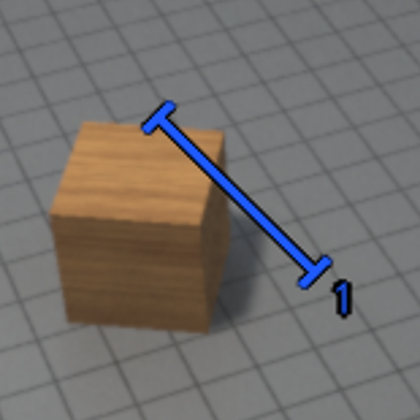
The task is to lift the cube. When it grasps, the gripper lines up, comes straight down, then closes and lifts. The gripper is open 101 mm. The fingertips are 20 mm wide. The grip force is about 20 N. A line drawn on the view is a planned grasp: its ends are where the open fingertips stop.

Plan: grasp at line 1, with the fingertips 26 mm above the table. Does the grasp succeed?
No
